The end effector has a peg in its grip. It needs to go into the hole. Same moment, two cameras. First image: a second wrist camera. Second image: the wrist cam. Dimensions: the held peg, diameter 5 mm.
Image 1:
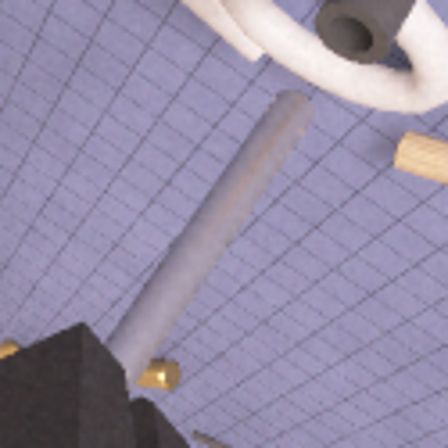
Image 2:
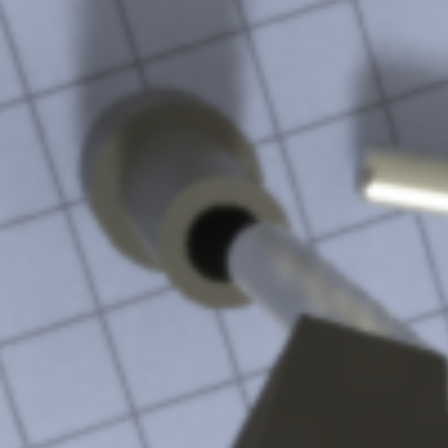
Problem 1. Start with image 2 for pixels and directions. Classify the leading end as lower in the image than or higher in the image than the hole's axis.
Higher
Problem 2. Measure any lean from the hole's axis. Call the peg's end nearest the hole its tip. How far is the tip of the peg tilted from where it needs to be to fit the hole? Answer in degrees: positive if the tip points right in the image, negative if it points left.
-4°
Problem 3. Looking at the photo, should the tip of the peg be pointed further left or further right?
It should be pointed further right.
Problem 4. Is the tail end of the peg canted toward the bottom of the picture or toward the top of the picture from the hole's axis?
Down
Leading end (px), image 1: (297, 102)
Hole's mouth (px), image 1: (350, 34)
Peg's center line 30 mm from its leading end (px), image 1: (163, 299)
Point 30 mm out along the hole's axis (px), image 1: (230, 234)
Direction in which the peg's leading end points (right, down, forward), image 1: [0.52, -0.76, 0.39]
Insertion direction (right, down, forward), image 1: [0.49, -0.80, 0.34]
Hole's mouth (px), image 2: (225, 243)
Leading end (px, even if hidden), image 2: (264, 258)
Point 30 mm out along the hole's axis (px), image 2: (298, 327)
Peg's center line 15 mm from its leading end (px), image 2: (318, 307)
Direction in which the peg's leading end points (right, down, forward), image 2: [-0.28, -0.25, 0.93]
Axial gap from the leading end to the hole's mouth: 11.2 mm
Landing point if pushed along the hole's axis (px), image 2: (238, 231)
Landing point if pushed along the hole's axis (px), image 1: (340, 30)
